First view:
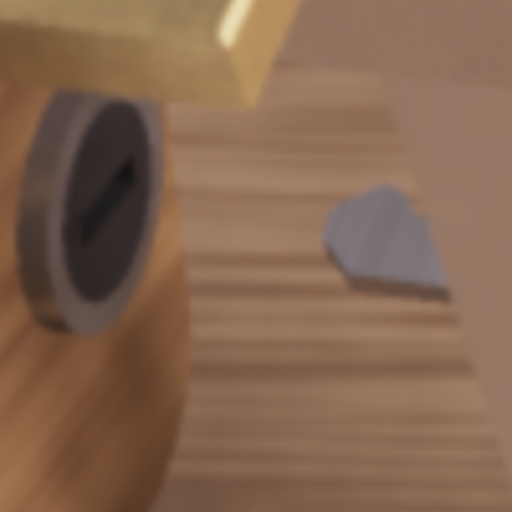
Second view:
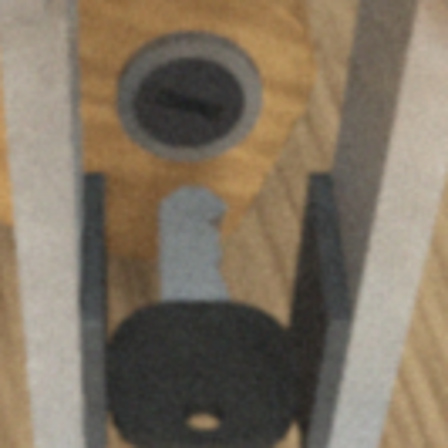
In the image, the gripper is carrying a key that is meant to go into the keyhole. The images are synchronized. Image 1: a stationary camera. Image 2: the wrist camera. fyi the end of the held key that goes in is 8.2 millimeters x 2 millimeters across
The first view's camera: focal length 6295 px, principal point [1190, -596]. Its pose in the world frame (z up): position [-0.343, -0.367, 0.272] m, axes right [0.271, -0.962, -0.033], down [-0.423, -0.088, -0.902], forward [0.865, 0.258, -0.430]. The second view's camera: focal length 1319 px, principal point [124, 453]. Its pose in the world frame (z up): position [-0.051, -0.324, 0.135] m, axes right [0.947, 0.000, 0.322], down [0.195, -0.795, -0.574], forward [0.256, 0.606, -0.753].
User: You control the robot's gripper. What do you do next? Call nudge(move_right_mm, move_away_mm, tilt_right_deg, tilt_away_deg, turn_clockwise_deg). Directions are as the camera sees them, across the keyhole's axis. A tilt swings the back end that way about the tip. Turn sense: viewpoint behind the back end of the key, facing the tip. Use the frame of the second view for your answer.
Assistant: nudge(0.0, 0.1, 0, 0, 19)
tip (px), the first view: [329, 230]
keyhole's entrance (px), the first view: [107, 201]
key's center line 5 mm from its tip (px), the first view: [397, 239]
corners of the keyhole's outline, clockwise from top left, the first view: [131, 153], [135, 183], [82, 249], [79, 219]
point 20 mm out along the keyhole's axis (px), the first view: [374, 236]
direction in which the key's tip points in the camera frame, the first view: [-0.96, -0.09, 0.26]
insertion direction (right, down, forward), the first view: [-0.96, -0.09, 0.26]
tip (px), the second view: [193, 192]
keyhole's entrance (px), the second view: [189, 104]
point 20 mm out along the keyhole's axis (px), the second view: [194, 212]
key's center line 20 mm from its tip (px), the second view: [198, 315]
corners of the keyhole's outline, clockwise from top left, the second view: [160, 87], [224, 105], [217, 120], [153, 102]
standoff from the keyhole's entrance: 16.7 mm
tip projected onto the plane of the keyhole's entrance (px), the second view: [188, 103]
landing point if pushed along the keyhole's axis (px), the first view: [106, 200]
